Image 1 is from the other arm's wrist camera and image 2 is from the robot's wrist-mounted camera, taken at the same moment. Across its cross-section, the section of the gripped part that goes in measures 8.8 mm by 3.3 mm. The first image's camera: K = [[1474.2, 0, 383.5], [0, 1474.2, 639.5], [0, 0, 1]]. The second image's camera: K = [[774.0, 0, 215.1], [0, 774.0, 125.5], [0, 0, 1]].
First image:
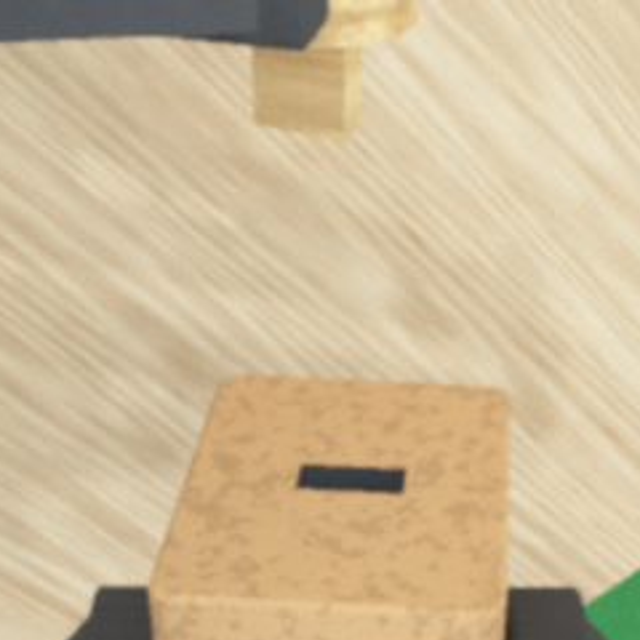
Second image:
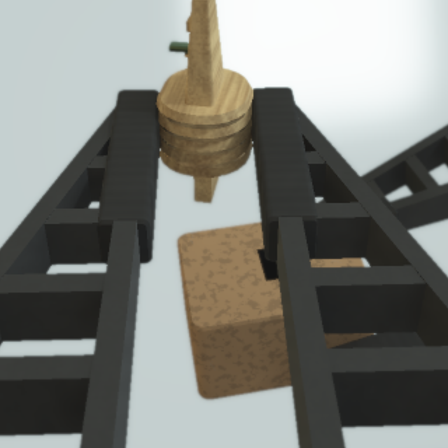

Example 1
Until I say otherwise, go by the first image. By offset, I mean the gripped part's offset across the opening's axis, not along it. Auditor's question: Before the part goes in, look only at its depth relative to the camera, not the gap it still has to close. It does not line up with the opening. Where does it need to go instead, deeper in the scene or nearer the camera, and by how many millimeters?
Nearer the camera, 13.8 mm
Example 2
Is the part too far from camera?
Yes
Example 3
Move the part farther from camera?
No
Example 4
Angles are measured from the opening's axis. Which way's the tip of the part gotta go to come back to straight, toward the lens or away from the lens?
Toward
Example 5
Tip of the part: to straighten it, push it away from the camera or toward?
Toward
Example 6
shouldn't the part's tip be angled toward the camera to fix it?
yes
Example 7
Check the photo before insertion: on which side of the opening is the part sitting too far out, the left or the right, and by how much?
The left, 3.6 mm
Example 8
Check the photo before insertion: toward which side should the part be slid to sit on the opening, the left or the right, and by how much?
The right, 3.6 mm
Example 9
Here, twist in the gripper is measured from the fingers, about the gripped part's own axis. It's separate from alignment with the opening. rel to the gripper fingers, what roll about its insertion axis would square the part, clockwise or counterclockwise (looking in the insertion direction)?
counterclockwise
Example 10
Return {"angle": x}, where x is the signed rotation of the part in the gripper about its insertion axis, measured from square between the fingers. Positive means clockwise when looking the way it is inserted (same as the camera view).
{"angle": 12}
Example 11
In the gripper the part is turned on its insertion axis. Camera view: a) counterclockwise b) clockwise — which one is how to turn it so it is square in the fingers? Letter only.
a
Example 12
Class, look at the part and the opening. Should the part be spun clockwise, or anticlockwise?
anticlockwise
